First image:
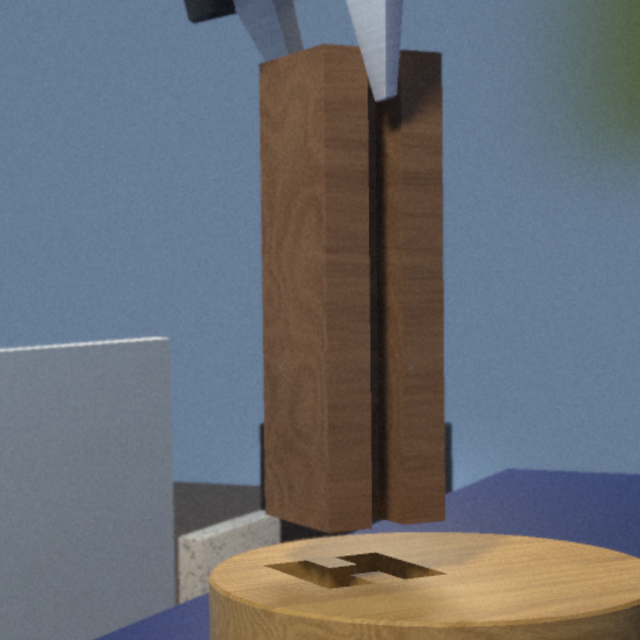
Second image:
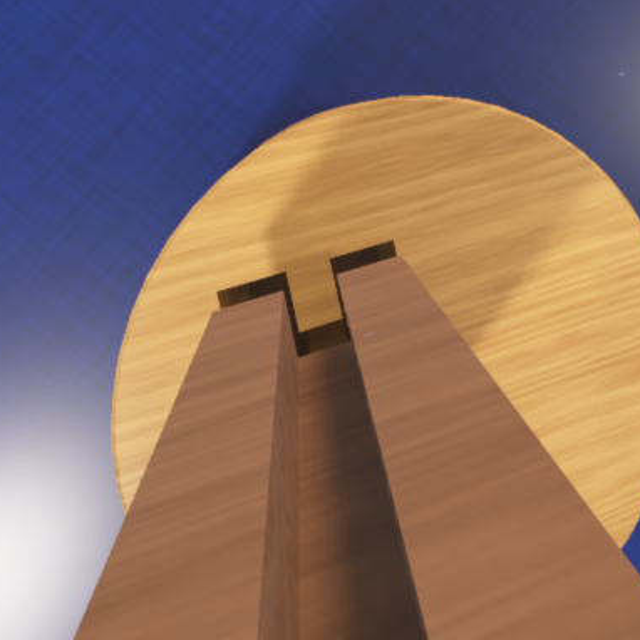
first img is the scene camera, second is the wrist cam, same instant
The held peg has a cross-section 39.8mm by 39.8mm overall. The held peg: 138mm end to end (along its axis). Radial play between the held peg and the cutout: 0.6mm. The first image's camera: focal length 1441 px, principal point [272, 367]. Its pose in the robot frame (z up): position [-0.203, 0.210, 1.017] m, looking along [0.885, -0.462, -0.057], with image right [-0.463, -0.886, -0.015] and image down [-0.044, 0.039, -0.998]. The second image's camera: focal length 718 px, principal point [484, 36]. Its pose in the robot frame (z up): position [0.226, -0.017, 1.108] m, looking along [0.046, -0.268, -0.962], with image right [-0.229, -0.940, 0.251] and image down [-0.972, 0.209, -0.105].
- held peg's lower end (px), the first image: [353, 517]
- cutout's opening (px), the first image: [353, 569]
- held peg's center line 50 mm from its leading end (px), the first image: [351, 353]
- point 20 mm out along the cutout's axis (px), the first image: [353, 504]
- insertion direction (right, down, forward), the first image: [0.01, 1.00, 0.06]
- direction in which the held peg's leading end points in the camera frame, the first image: [0.01, 1.00, 0.06]
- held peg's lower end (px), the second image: [330, 375]
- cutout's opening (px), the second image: [327, 352]
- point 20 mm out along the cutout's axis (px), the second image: [331, 382]
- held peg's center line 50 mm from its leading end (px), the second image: [346, 497]
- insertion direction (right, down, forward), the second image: [-0.25, 0.10, 0.96]
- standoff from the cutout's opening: 16.0 mm
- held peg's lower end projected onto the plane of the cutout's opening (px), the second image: [327, 351]
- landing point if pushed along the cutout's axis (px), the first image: [354, 569]

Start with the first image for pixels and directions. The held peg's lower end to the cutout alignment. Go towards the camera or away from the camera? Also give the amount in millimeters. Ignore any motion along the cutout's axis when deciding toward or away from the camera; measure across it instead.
towards, 0.1 mm

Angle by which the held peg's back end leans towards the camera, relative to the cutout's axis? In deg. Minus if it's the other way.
0
